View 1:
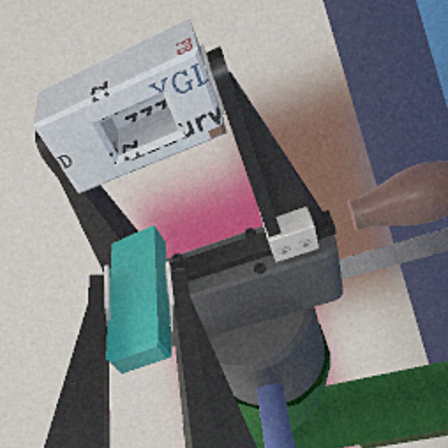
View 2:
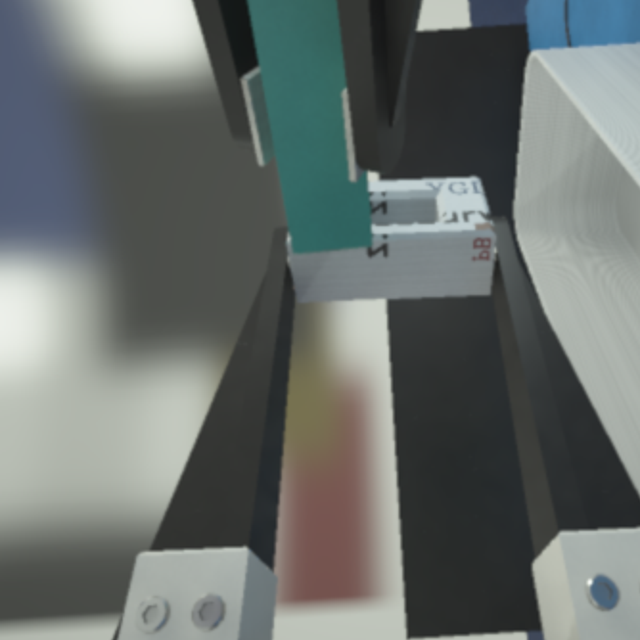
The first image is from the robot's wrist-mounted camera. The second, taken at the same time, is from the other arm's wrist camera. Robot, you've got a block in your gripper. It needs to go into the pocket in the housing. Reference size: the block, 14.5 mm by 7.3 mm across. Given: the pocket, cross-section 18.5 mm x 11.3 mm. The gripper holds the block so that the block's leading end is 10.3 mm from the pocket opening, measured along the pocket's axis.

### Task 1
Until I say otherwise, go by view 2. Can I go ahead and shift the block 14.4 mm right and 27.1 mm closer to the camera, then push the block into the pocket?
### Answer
No. That move goes the wrong way. Swing the block's back end 3.7 degrees closer to the camera, pivoting on its leading end. Turn it 5.5 degrees clockwise, as seen from its back end. Move the block 14.4 mm right and 27.1 mm farther from the camera. Then slide it straight in.
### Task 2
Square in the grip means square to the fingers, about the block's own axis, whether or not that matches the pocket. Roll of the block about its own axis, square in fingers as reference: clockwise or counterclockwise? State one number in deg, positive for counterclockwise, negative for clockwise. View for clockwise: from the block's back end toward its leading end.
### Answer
27.3
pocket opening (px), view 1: x=139, y=129
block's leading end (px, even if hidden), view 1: x=138, y=240
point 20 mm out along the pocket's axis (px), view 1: x=142, y=174
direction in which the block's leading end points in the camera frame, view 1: [0.00, -0.73, 0.68]
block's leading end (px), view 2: x=333, y=243
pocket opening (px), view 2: x=399, y=206
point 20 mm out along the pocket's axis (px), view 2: x=397, y=127
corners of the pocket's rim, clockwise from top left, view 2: x=361, y=195, x=436, y=192, x=440, y=218, x=360, y=221
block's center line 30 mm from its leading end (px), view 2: x=312, y=80
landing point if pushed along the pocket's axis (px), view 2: x=338, y=285
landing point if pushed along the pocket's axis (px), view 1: x=137, y=218
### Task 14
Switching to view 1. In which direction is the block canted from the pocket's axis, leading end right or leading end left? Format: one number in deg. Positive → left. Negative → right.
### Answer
-1.8
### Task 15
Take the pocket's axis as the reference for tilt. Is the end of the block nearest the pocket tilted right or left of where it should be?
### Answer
right
